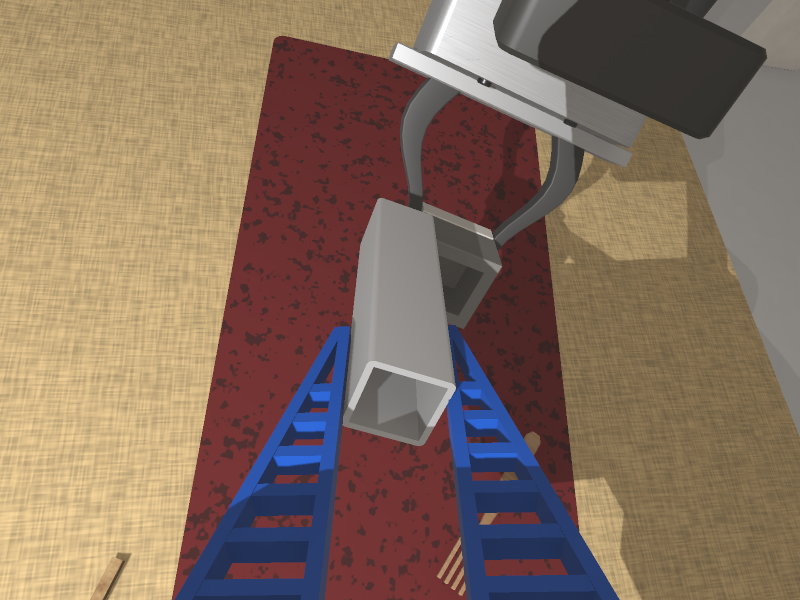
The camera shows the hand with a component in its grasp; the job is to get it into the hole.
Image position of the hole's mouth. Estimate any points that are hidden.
(446, 285)
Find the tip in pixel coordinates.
(396, 232)
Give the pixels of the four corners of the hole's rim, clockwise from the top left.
(432, 252), (484, 273), (458, 316), (409, 297)
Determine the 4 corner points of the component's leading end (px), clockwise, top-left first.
(378, 196), (434, 216), (412, 265), (359, 247)
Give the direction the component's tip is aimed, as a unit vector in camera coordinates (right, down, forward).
[0.00, -0.54, 0.84]
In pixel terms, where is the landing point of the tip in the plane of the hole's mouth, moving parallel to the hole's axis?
(396, 225)
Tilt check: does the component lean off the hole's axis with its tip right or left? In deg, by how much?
0.0°
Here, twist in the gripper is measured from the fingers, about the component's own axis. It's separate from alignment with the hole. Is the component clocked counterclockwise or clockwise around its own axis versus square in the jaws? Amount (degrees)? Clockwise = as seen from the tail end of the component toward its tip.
clockwise, 21.8°
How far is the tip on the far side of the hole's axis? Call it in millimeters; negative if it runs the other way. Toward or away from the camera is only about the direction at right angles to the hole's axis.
-26.4
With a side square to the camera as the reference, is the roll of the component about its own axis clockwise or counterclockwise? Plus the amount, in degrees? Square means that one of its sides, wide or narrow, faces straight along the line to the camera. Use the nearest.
clockwise, 21.0°
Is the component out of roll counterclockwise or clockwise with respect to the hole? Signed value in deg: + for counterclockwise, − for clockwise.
+2.9
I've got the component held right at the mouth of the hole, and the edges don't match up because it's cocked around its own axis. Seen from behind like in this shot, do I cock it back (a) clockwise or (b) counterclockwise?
a
